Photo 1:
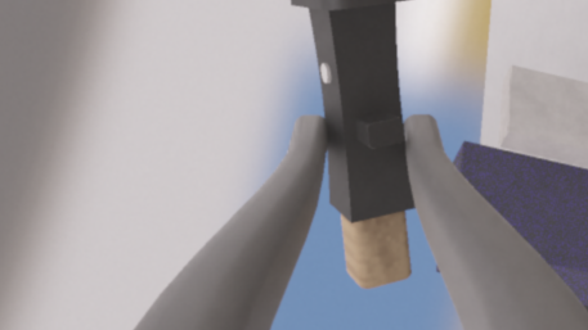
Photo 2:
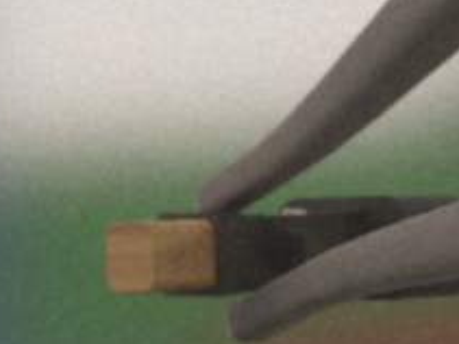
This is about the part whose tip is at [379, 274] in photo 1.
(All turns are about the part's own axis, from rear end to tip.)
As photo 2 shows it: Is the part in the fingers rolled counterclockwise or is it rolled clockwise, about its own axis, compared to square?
clockwise
